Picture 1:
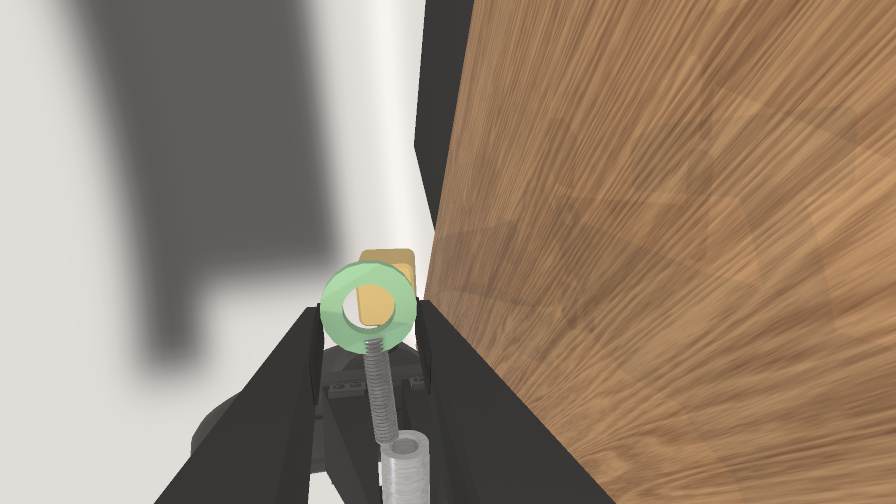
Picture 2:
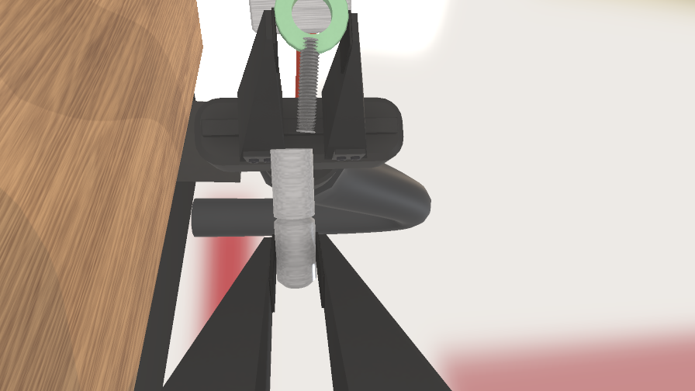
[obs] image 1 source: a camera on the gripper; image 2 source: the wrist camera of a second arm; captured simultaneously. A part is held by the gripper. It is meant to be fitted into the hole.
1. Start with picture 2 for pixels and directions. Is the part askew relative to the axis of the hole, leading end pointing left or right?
left

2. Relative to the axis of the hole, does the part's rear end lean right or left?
right

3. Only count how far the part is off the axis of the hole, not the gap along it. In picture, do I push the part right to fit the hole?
No

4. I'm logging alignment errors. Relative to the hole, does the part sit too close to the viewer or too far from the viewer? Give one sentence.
It sits too far from the viewer.

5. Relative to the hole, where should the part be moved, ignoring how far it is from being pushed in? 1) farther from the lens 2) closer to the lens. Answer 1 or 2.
2
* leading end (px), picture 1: (387, 437)
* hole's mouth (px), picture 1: (404, 444)
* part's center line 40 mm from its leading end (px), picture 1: (365, 282)
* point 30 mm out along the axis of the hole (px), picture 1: (401, 334)
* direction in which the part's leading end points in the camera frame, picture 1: [0.09, 0.97, 0.24]
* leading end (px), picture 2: (305, 132)
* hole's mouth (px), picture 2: (291, 149)
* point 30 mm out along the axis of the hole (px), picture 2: (287, 42)
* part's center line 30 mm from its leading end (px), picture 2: (311, 29)
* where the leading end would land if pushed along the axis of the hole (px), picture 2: (306, 148)
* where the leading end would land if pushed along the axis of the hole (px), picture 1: (388, 455)
